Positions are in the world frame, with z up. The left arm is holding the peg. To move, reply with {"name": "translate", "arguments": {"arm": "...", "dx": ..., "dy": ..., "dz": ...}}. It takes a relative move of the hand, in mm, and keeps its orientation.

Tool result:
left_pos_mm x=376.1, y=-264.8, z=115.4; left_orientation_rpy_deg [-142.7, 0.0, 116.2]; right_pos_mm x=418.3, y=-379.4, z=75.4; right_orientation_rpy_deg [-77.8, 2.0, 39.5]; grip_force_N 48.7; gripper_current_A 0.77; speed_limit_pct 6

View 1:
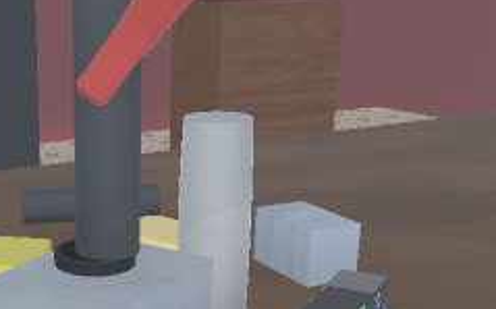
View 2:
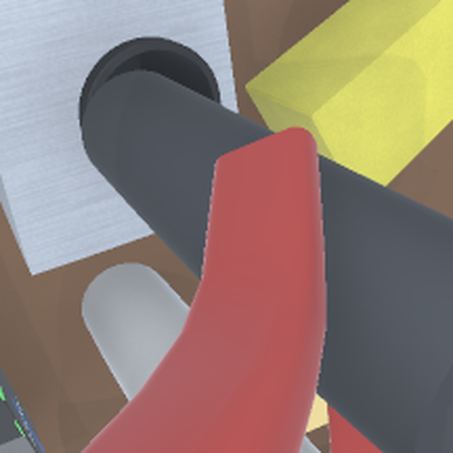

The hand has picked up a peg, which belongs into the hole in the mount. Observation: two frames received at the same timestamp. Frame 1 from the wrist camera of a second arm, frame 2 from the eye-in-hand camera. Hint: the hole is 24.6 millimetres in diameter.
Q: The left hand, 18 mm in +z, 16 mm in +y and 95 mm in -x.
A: {"name": "translate", "arguments": {"arm": "left", "dx": -95.0, "dy": 16.0, "dz": 18.0}}
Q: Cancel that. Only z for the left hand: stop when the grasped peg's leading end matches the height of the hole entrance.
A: {"name": "translate", "arguments": {"arm": "left", "dx": 0.0, "dy": 0.0, "dz": -0.2}}
